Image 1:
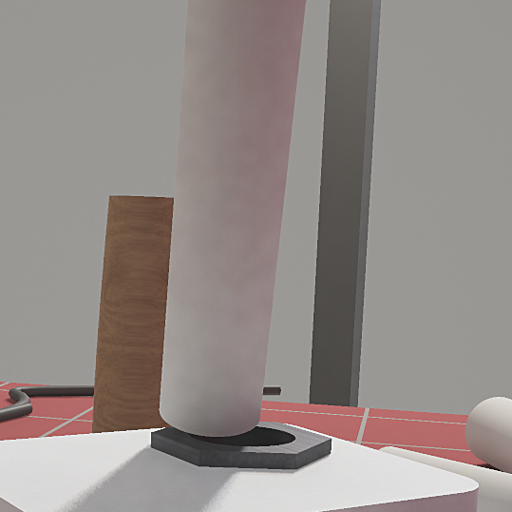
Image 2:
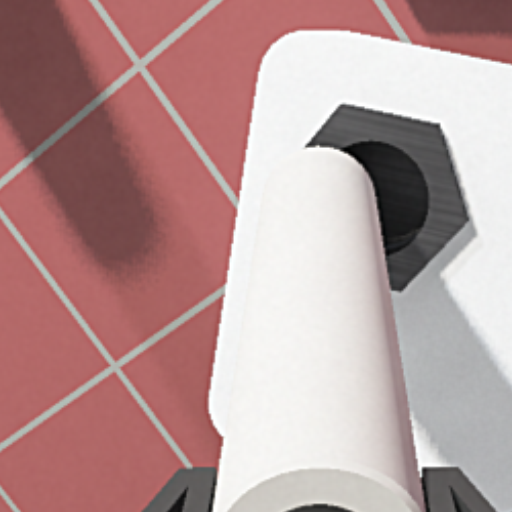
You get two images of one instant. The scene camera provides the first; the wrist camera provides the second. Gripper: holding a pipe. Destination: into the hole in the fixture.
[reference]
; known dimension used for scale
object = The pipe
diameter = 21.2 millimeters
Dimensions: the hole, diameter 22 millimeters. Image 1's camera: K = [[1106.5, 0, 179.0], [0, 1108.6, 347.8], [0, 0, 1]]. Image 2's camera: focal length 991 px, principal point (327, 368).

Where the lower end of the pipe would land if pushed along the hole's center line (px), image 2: (322, 200)
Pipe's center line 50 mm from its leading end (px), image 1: (230, 179)
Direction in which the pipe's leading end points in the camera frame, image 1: [-0.07, 0.92, 0.39]
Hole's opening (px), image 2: (371, 200)
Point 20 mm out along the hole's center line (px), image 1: (246, 337)

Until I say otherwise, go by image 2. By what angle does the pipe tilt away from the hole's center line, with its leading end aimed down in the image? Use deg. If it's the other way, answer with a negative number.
-9

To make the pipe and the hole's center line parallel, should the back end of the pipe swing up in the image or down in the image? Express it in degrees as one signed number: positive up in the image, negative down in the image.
9

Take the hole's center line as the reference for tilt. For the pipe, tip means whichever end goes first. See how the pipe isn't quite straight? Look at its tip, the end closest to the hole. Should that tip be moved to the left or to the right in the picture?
Right

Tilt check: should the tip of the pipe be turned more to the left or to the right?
right
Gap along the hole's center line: 3.2 mm
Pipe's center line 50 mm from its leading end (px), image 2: (318, 316)
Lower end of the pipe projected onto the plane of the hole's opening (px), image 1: (209, 427)

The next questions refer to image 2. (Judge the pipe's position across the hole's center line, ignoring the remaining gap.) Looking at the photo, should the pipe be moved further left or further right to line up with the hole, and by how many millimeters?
Further right, 9.4 mm
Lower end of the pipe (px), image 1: (209, 412)
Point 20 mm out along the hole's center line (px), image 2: (348, 218)
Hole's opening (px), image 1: (241, 435)
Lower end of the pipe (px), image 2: (318, 202)
